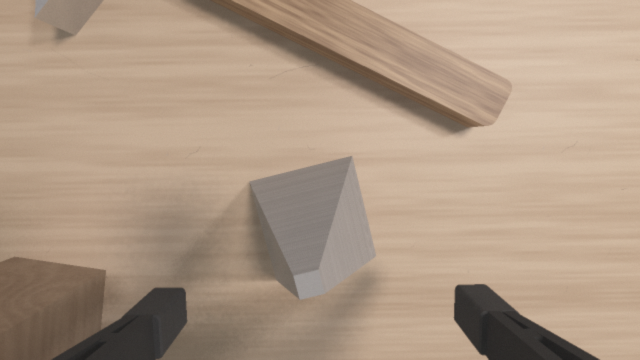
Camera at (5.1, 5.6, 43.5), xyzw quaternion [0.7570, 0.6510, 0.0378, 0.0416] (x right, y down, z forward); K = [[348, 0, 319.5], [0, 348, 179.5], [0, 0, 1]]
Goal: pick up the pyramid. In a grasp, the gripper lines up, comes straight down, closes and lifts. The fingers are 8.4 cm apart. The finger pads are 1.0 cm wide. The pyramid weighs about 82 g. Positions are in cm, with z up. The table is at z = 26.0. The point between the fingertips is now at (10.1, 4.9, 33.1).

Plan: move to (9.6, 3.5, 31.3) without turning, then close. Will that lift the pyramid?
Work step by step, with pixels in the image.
Open fingertips: (166, 276) and (397, 274)
Their height above the table: 5.3 cm
Way in: clear.
The fingers overlap it by 2.8 cm from their tips.
Width at the pads: 2.3 cm
Once gripped, the pads press on it about 20° from head-on.
Weight: about 82 g
Center of mass: (312, 231), 0.7 cm horizontally from the middle of where it's gripped
The pads can hold that.
Answer: Yes.

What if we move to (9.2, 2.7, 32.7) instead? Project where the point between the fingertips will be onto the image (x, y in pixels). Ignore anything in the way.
(250, 283)

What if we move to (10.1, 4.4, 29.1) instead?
(309, 262)

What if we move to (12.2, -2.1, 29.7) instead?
(164, 337)

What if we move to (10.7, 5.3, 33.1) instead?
(337, 318)

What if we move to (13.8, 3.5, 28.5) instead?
(302, 338)

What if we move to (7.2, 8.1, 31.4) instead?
(398, 189)
